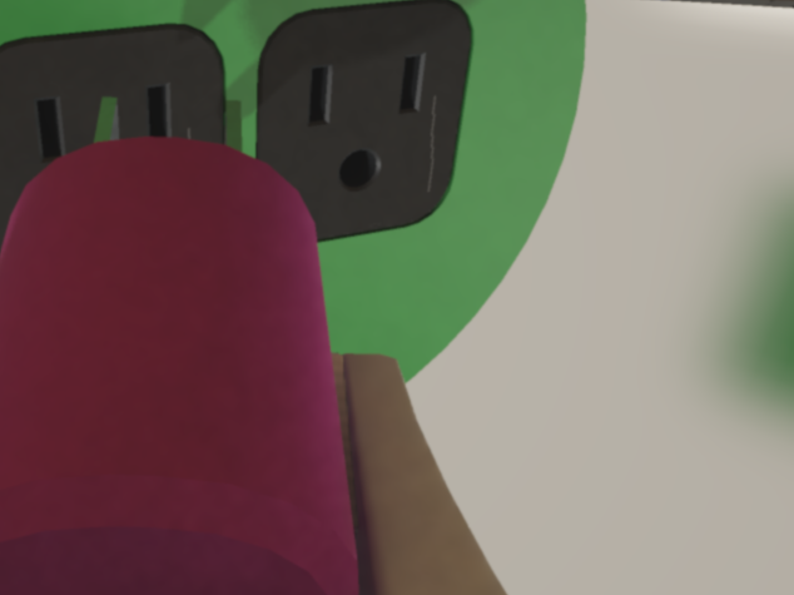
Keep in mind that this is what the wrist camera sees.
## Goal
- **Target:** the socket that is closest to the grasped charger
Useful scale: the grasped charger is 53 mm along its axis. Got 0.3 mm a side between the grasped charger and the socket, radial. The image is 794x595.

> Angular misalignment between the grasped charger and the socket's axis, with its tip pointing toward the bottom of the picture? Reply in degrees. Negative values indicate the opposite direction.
-12
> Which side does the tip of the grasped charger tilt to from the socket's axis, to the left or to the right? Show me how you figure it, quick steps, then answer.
Tip at [172, 162]
30 mm back along its center line: [157, 373]
If it were straight, that would be at [274, 308]
The difference has a component of 110.3 px to the left
At about 11.73 px/mm, that's 110.3 / 11.73 = 9.4 mm
Its back end leans asin(9.4 / 30) = 18° that way, so its tip points to the right
Answer: Right
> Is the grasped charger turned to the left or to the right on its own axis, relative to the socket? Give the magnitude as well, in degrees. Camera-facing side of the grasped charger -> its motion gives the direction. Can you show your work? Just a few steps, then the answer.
Across its tip, its midline runs from [107, 160] to [237, 164]
Matched to the socket, that would run from [107, 160] to [237, 164]
So it's rolled about 0°
Answer: 0 degrees
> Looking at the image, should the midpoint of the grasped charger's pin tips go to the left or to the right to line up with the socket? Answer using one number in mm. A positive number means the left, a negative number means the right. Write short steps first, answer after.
Tip at [172, 162], socket at [108, 163]
Gap along the axis ≈ 8.8 mm
Pushed straight in, it lands at [151, 133]
Its miss has a component of 44.9 px to the right
Scale that way ≈ 8.35 px/mm
Offset = 44.9 / 8.35 = 5.4 mm
Answer: 5.4
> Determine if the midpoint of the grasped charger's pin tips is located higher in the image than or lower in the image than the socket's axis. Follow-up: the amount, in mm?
Higher, 3.2 mm
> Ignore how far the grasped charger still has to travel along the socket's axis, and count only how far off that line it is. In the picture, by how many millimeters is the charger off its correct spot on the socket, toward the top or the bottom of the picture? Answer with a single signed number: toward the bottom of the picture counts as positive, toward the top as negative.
-3.2 mm
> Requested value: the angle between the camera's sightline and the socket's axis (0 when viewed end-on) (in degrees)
26 degrees
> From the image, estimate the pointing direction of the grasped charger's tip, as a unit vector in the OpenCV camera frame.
[0.01, -0.67, 0.74]
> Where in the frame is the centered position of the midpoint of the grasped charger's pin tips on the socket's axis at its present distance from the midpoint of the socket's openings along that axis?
[125, 195]
